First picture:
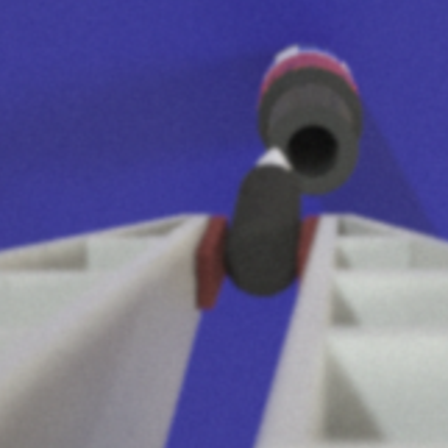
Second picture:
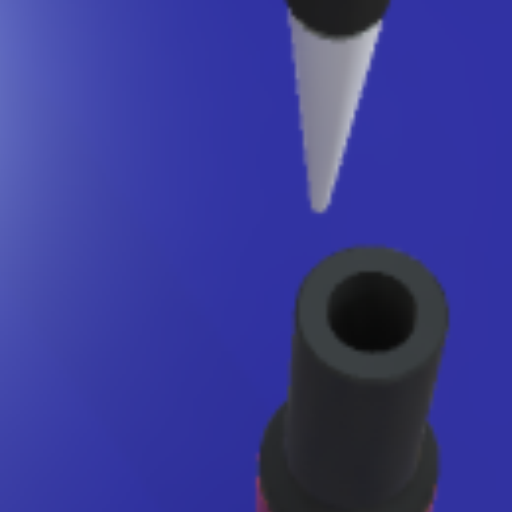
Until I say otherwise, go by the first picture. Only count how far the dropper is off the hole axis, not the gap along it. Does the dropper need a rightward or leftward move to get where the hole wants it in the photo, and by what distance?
Rightward, 5.6 mm
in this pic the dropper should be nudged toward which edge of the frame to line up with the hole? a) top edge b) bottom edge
b
